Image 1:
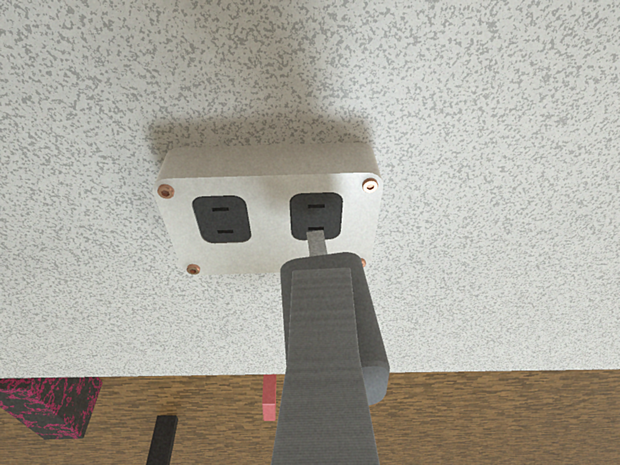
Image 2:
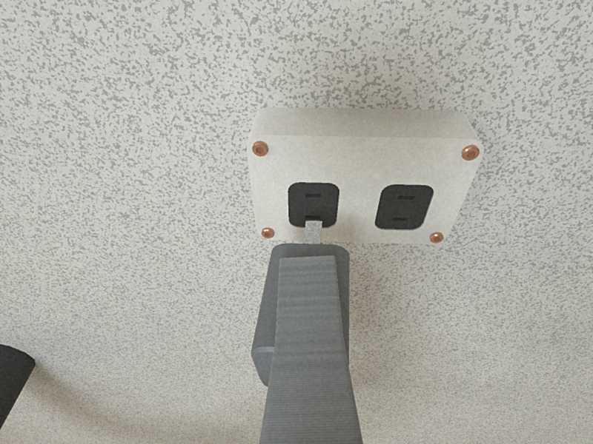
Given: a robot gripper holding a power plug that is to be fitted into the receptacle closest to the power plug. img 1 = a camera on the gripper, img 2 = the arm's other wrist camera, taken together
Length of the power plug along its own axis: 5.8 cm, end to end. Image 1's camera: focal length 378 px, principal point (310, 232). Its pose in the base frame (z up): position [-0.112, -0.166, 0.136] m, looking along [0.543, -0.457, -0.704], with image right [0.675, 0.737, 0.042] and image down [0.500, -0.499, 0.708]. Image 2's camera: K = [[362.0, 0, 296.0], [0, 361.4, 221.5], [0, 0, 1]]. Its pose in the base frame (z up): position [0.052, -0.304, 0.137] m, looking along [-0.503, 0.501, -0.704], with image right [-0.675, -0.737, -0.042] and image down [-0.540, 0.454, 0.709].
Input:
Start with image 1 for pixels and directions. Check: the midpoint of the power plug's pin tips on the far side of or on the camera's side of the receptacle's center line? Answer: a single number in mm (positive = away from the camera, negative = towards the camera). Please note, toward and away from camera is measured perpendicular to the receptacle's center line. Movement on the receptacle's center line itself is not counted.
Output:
-0.6
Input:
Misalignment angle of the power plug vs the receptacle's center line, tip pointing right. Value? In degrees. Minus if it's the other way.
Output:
-4
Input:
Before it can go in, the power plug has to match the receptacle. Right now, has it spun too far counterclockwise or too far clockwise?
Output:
counterclockwise
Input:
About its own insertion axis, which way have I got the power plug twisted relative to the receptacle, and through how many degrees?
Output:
Counterclockwise, through 4 degrees.
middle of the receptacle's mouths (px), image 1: (316, 217)
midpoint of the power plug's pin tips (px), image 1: (315, 243)
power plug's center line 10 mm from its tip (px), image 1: (319, 263)
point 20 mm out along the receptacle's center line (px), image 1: (318, 253)
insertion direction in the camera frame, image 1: [-0.04, -0.71, 0.70]
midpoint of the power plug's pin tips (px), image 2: (314, 232)
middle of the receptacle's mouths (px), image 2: (313, 206)
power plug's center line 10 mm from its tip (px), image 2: (313, 251)
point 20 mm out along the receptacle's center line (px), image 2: (312, 240)
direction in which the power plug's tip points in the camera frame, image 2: [0.11, -0.71, 0.70]
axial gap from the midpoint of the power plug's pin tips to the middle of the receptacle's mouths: 15.0 mm
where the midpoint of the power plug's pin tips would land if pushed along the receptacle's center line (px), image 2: (315, 207)
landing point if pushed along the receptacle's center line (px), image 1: (314, 216)
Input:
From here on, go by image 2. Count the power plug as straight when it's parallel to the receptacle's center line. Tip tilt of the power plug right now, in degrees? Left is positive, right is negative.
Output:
-4°
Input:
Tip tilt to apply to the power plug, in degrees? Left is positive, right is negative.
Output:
+4°
